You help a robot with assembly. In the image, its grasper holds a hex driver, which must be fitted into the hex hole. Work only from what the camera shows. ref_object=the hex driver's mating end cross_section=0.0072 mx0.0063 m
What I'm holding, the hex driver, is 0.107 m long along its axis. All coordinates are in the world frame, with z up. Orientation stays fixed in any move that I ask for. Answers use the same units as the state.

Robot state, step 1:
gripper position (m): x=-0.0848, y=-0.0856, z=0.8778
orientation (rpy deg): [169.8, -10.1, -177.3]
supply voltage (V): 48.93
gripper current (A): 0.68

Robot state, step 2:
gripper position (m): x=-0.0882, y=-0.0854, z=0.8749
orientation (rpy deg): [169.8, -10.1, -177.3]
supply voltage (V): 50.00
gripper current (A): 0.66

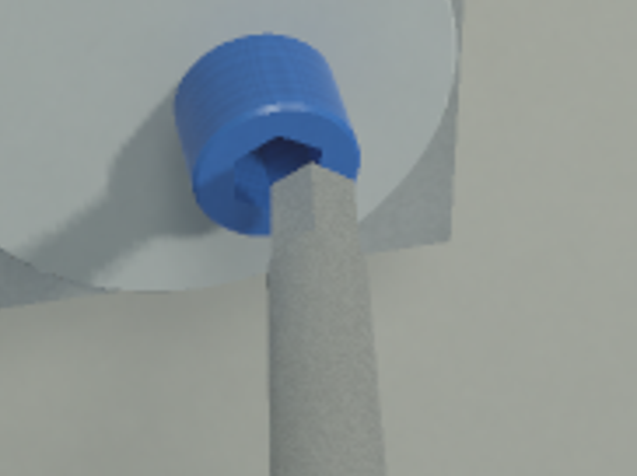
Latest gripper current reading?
0.66 A

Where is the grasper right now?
x=-0.0882, y=-0.0854, z=0.8749

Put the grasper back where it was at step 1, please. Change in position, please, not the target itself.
x=0.0034, y=-0.0002, z=0.0029
